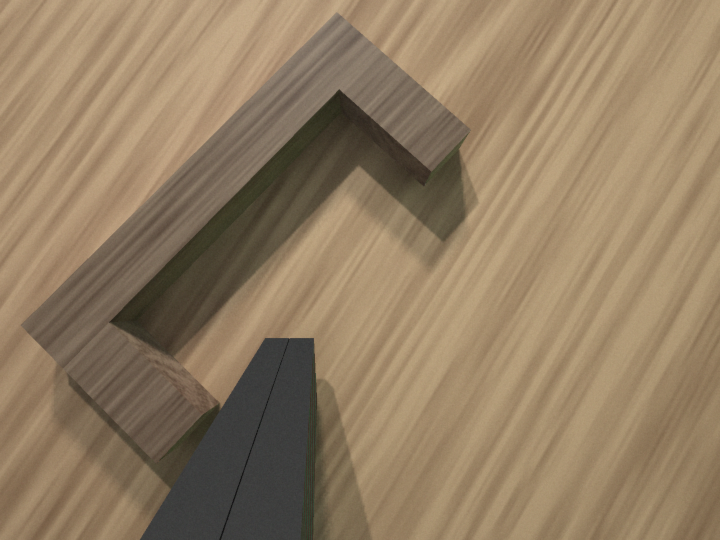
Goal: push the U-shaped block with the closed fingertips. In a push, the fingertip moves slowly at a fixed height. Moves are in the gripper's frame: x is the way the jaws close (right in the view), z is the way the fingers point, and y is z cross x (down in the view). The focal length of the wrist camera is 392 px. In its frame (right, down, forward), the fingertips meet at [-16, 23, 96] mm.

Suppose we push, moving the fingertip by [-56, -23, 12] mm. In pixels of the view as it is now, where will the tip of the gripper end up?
[72, 260]

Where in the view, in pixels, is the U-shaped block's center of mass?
[237, 211]

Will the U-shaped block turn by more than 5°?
Yes.
